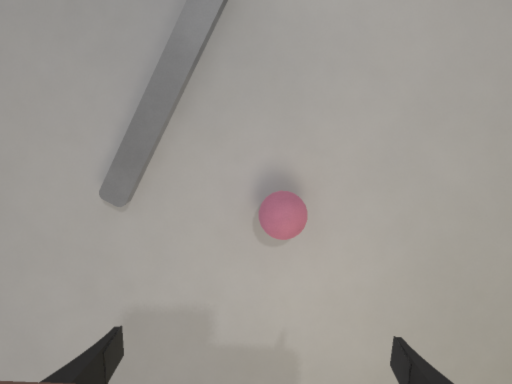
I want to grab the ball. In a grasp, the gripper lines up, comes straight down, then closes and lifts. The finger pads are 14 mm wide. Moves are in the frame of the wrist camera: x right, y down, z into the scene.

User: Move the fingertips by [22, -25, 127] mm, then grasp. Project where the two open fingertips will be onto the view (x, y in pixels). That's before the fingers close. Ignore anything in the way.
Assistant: [214, 237] and [356, 242]

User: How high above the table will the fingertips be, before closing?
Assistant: 21 mm

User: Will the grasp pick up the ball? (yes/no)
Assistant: no

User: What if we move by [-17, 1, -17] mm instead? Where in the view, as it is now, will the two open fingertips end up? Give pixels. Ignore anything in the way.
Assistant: [58, 362] and [363, 374]

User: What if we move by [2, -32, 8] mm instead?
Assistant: [134, 257] and [387, 266]

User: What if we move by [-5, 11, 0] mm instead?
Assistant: [110, 366] and [378, 377]

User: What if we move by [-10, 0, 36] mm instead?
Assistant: [131, 310] and [344, 317]

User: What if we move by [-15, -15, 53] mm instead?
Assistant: [132, 272] and [327, 279]

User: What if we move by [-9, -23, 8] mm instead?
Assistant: [109, 279] and [362, 288]

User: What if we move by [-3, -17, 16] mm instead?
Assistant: [130, 287] and [371, 296]
